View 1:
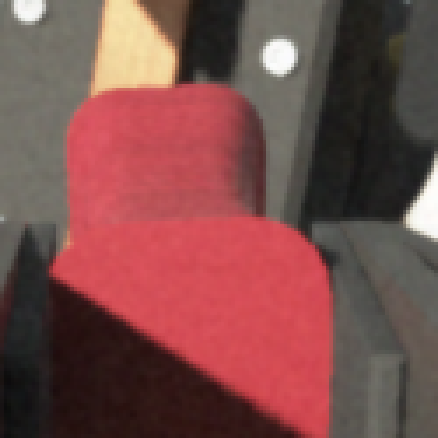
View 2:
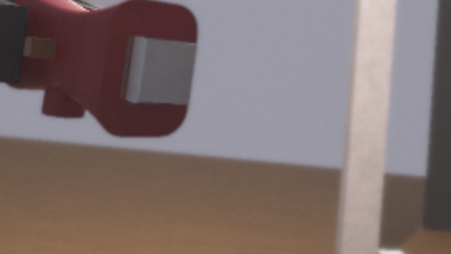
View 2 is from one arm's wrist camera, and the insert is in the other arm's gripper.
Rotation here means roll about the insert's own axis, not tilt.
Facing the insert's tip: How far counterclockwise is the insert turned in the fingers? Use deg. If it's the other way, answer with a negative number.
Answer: -2.3
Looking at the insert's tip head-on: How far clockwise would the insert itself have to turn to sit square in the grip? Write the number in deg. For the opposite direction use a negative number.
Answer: -2.3
